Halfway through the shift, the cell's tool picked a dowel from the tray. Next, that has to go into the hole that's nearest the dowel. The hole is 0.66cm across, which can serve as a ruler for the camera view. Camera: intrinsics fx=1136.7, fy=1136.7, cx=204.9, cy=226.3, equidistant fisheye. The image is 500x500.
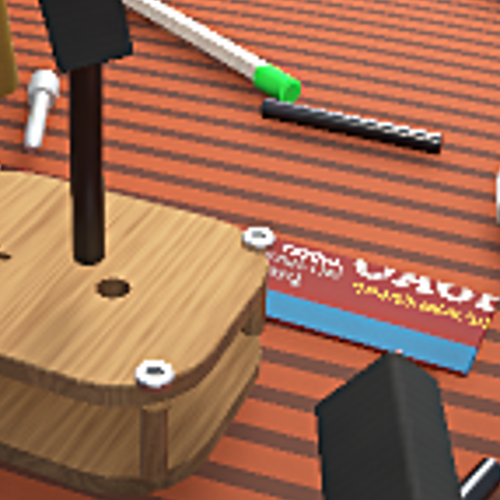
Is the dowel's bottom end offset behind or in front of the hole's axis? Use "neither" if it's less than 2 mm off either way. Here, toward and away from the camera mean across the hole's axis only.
neither

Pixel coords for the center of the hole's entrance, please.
(112,288)

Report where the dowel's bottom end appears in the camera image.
(88,258)

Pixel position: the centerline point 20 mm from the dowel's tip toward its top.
(86,162)

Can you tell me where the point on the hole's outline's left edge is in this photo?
(95,288)

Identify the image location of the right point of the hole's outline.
(130,287)

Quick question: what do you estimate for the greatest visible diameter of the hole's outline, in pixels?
35

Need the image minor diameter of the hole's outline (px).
20

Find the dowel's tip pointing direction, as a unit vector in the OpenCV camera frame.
[-0.04, 0.85, 0.53]

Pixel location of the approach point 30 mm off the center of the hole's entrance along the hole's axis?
(111,143)

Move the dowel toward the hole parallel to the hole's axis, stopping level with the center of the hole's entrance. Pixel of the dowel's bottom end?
(89,287)

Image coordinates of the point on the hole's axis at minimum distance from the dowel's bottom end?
(112,259)
